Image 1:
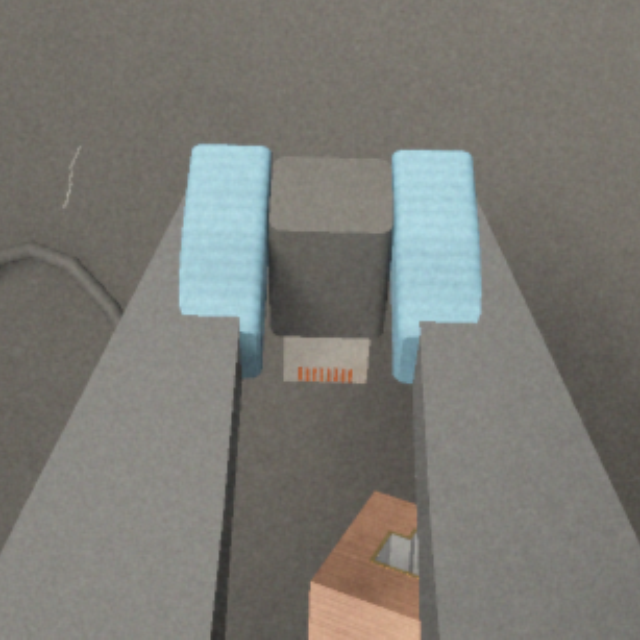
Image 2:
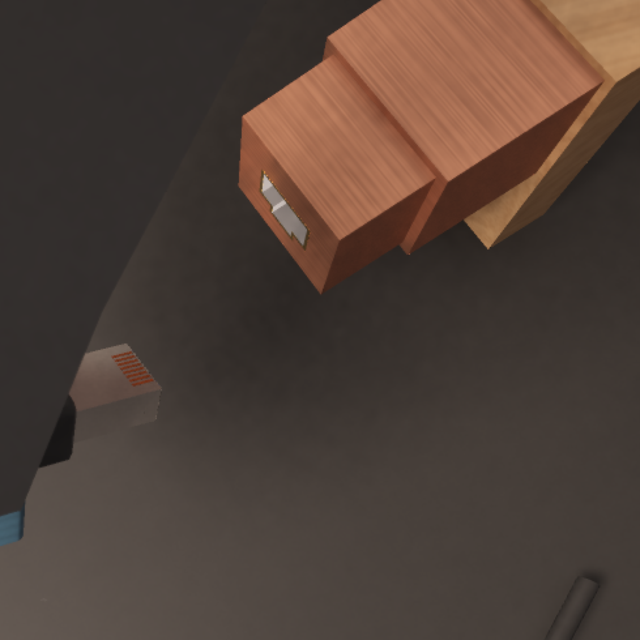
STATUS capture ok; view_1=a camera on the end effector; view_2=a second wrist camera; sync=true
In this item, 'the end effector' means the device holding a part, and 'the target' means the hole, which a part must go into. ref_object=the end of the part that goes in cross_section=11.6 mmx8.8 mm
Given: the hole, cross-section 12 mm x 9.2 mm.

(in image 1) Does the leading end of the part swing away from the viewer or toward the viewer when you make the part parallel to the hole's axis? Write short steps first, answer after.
If it were straight, the part would be seen about 59° from end-on
It's seen about 32° from end-on
Its rear end leans 59 - 32 = 27° toward the viewer, so its leading end points away from the viewer
Answer: Toward

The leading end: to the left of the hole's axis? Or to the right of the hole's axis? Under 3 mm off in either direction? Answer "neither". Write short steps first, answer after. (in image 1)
Leading end at [325, 362], hole at [418, 559]
Gap along the axis ≈ 35.2 mm
Pushed straight in, it lands at [317, 564]
Its miss has a component of 101.3 px to the left
Scale that way ≈ 6.52 px/mm
Offset = 101.3 / 6.52 = 15.5 mm
Answer: Left

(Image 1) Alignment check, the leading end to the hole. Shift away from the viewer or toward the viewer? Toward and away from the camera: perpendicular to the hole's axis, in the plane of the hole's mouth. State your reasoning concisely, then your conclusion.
Image 1: leading end at [325, 362], hole at [418, 559]
Image 2: leading end at [142, 381], hole at [284, 210]
Let g be the gap along the axis, d the offset away from image 1's camera, and s the offset to the right in image 1
s ≈ -15.5 mm
In image 1 it looks 24.7 mm out along the axis: 0.77 g + 0.63 d + 0.03 s = 24.7
In image 2 it looks 10.2 mm across the axis (down is positive): 0.63 d - 0.78 s = 10.2
Solving: g = 35.1 mm, d = -3.0 mm
Answer: Away

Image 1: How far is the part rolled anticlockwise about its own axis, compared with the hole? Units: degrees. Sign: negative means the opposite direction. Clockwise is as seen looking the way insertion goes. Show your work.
Across its leading end, its midline runs from [284, 361] to [365, 363]
Matched to the hole, that would run from [289, 346] to [362, 378]
So it's rolled about 25° anticlockwise
Answer: 25
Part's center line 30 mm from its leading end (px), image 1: [330, 232]
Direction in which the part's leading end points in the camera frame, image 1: [-0.01, 0.68, 0.73]
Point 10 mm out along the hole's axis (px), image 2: [231, 245]
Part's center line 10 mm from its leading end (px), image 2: [84, 396]
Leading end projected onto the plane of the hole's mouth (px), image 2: [339, 253]

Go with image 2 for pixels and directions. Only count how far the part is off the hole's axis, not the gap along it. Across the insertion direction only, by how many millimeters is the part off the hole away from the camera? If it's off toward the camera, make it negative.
-11.8 mm

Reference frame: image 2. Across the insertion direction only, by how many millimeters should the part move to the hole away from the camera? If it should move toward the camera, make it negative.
+11.8 mm
